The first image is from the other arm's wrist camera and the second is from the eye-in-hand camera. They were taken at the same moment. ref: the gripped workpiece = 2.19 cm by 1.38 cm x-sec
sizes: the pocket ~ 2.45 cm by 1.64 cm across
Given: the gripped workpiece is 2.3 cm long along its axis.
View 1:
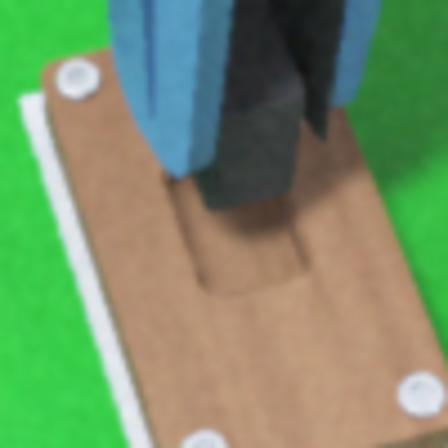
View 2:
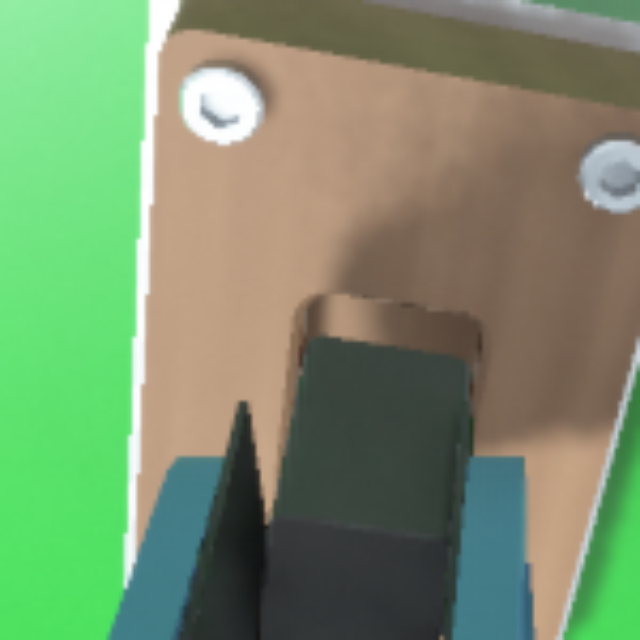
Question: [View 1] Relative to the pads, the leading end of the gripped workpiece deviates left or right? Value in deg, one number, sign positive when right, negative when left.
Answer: 0

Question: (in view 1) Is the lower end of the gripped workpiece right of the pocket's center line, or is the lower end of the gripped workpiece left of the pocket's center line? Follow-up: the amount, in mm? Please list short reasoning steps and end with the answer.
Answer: Leading end at (228, 142), pocket at (236, 216)
Gap along the axis ≈ 11.4 mm
Pushed straight in, it lands at (225, 186)
Its miss has a component of 13.4 px left
Scale that way ≈ 6.54 px/mm
Offset = 13.4 / 6.54 = 2.0 mm
=> 2.0 mm left

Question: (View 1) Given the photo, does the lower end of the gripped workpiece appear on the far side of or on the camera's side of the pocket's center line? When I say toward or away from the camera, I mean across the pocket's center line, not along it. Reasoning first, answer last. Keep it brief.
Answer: View 1: leading end at (228, 142), pocket at (236, 216)
View 2: leading end at (375, 445), pocket at (379, 415)
Let g be the gap along the axis, d the offset away from view 1's camera, and s the offset to the right in view 1
s ≈ -2.1 mm
In view 1 it looks 10.5 mm out along the axis: 0.54 g + 0.84 d + 0.01 s = 10.5
In view 2 it looks 2.6 mm out along the axis: 0.61 g - 0.73 d + 0.29 s = 2.6
Solving: g = 11.4 mm, d = 5.2 mm
=> Far side

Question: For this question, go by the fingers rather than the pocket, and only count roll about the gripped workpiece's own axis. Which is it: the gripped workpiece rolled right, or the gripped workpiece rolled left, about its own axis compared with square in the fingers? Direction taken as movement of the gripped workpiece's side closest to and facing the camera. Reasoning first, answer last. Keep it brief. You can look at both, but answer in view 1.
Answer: Across its leading end, its midline runs from (183, 154) to (272, 131)
Square in the fingers, that would run from (186, 161) to (269, 124)
So it's rolled about 11° left
=> Left

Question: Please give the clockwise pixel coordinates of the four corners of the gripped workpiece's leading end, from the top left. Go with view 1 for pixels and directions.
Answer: (161, 94), (250, 72), (296, 192), (205, 215)

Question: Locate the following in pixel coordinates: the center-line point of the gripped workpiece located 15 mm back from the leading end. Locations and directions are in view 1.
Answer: (232, 79)

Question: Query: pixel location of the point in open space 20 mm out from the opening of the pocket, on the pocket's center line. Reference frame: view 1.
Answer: (242, 139)

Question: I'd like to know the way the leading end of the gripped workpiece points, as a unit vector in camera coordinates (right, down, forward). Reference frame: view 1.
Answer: [0.00, 0.36, 0.93]

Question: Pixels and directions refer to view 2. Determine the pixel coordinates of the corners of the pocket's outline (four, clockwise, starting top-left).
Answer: (305, 293), (487, 323), (446, 524), (280, 499)

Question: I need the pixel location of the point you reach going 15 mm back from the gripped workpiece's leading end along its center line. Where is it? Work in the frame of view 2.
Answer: (358, 562)

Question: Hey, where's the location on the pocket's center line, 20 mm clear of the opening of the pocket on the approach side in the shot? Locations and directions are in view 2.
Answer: (359, 558)

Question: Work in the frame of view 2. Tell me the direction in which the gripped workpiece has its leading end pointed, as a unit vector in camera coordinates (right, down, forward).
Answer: [0.00, -0.64, 0.77]

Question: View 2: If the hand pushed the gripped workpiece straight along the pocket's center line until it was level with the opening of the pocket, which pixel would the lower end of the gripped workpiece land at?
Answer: (386, 368)

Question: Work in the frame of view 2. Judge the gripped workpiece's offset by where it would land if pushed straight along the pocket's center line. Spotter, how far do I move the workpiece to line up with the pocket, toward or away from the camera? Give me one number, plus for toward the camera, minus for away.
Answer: -5.6 mm

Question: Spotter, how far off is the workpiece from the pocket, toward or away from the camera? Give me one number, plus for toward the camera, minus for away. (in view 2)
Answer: +5.6 mm

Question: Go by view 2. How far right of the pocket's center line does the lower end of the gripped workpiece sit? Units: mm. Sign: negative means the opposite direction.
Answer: 0.0
